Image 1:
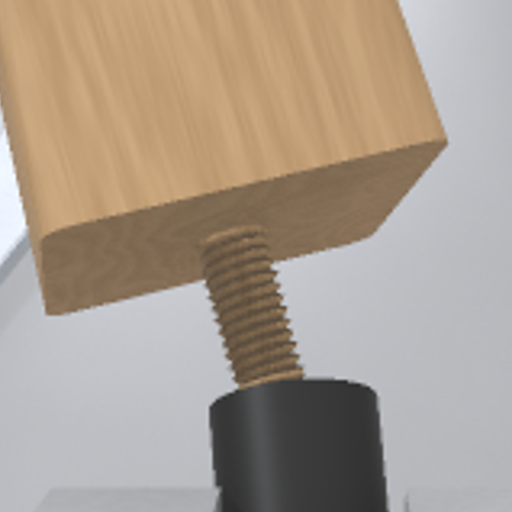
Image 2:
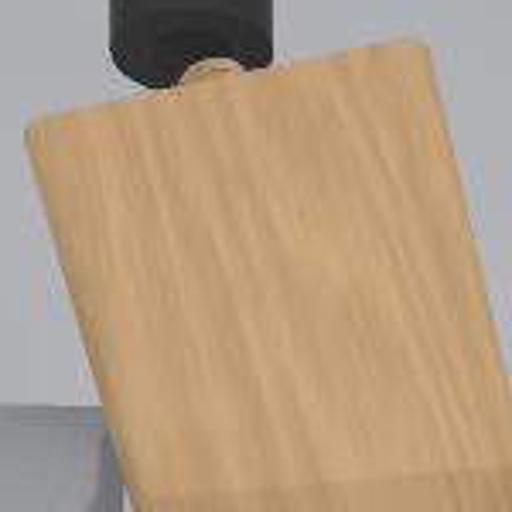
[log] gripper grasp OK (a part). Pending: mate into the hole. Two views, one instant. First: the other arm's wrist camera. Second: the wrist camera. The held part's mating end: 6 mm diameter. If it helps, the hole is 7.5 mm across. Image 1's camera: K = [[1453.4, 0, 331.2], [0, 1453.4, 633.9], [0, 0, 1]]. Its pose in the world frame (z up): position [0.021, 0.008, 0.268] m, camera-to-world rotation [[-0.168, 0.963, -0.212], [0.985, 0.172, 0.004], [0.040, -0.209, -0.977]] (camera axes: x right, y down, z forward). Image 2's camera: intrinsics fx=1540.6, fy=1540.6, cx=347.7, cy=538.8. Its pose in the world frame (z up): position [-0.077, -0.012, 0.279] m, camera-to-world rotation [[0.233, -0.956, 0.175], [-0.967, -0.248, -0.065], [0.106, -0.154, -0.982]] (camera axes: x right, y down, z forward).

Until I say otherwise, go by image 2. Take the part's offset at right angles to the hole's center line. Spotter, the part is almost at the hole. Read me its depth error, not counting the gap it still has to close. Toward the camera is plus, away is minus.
-0.8 mm
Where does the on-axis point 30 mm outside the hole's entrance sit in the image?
(196, 402)
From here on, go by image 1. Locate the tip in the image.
(270, 385)
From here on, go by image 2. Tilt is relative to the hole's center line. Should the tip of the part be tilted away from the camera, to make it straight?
No
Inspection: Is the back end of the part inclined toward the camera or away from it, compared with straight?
The back end is inclined 10° toward the camera.
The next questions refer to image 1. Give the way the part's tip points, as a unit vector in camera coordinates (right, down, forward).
[0.27, 0.96, 0.07]
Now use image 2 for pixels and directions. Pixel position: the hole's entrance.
(192, 54)
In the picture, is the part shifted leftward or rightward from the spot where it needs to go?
It's shifted rightward.
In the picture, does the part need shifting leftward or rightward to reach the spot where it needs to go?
It needs shifting leftward.
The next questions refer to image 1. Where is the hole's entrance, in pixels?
(293, 404)
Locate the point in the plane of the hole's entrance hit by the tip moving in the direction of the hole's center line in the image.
(272, 409)
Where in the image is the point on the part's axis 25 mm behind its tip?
(183, 74)
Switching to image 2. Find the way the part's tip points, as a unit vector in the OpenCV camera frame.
[-0.24, -0.89, 0.38]
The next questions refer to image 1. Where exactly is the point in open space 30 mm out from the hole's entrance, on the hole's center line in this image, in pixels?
(261, 46)
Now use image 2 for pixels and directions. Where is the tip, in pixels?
(212, 81)
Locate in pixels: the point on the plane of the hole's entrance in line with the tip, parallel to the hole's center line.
(211, 60)
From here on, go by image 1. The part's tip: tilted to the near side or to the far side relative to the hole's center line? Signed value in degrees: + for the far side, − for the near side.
+11
